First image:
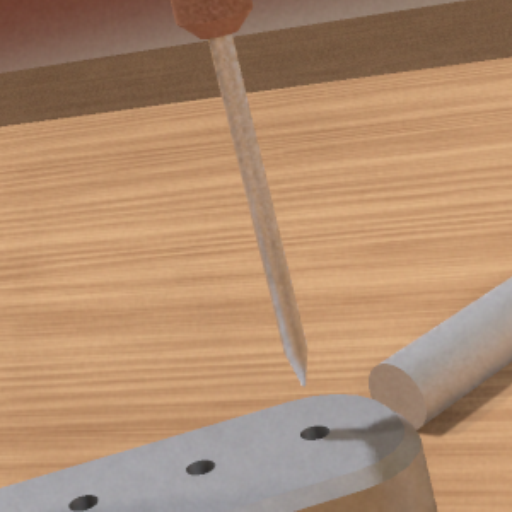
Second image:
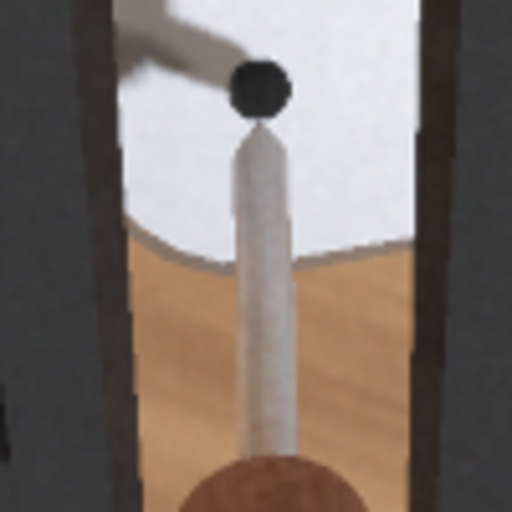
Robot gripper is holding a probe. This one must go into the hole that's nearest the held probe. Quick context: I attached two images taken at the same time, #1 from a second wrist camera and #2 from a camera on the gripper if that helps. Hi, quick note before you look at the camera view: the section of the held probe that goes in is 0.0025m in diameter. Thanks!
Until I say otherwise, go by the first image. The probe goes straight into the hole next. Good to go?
Yes. It's lined up and straight, so guide it straight in.
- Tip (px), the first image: (304, 385)
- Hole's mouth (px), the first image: (314, 432)
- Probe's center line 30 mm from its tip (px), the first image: (234, 95)
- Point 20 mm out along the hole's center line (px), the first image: (270, 241)
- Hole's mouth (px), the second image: (258, 90)
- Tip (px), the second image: (259, 126)
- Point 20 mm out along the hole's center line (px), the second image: (261, 275)
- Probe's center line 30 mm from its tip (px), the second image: (268, 443)
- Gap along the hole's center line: 5 mm
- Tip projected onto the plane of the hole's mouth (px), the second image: (259, 81)
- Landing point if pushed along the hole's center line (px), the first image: (315, 434)

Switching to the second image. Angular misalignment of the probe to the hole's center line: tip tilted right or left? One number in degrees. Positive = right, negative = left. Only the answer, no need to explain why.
0
